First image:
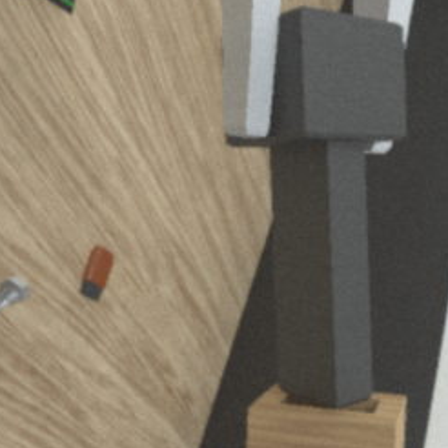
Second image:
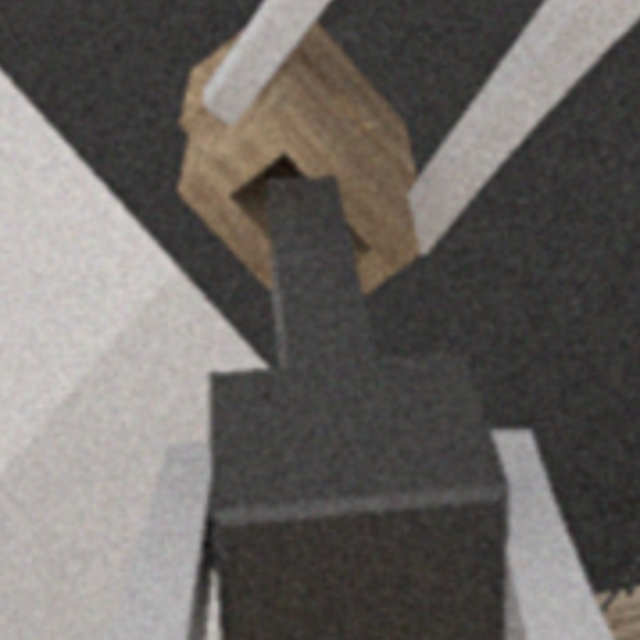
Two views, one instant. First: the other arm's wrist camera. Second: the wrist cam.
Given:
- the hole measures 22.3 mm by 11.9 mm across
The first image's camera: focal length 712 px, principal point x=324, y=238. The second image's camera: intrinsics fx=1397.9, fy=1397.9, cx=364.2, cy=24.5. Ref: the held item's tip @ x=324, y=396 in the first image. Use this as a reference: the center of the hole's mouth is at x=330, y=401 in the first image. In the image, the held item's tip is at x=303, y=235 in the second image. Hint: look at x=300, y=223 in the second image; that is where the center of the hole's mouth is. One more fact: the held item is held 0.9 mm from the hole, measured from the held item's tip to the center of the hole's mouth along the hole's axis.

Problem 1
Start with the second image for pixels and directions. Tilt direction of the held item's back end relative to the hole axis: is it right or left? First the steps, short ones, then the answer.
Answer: Tip at x=303, y=235
50 mm back along its center line: x=332, y=417
If it were straight, that would be at x=306, y=403
The difference has a component of 26.3 px right
At about 7.89 px/mm, that's 26.3 / 7.89 = 3.3 mm
Its back end leans asin(3.3 / 50) = 4° that way, so its tip points left
=> Right
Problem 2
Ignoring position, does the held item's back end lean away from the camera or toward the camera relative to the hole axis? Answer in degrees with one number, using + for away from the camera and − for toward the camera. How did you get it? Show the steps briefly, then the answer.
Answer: Tip at x=303, y=235
50 mm back along its center line: x=332, y=417
If it were straight, that would be at x=306, y=403
The difference has a component of 15.8 px away from the camera
At about 6.97 px/mm, that's 15.8 / 6.97 = 2.3 mm
Its back end leans asin(2.3 / 50) = 3° that way, so its tip points toward the camera
=> 3
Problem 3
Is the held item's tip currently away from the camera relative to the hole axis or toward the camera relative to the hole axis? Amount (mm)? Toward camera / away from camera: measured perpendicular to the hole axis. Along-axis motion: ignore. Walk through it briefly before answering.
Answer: The second image: tip at x=303, y=235, hole at x=300, y=223
The first image: tip at x=324, y=396, hole at x=330, y=401
Let g be the gap along the axis, d the offset away from the second image's camera, and s the offset to the right in the second image
s ≈ 0.4 mm
In the second image it looks 2.0 mm out along the axis: 0.41 g + 0.91 d = 2.0
In the first image it looks 1.2 mm out along the axis: 0.96 g + 0.21 d - 0.18 s = 1.2
Solving: g = 0.9 mm, d = 1.8 mm
=> Away, 1.8 mm
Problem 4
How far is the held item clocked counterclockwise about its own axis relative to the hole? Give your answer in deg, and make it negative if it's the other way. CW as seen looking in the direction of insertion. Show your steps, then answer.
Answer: Across its tip, its midline runs from x=275, y=237 to x=332, y=233
Matched to the hole, that would run from x=281, y=253 to x=325, y=218
So it's rolled about 37° clockwise
=> -37
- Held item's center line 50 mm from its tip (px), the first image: x=316, y=186
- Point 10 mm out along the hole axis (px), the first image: x=332, y=360
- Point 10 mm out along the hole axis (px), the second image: x=301, y=250
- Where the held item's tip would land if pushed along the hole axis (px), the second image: x=303, y=233
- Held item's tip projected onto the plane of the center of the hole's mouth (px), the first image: x=324, y=400
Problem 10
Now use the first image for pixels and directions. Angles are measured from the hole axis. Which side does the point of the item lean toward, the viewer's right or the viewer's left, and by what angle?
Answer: The viewer's right, 5°
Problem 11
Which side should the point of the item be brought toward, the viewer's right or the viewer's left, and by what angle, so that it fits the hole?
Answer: The viewer's left, 5°
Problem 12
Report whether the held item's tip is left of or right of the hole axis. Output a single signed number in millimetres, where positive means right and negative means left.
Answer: -1.5
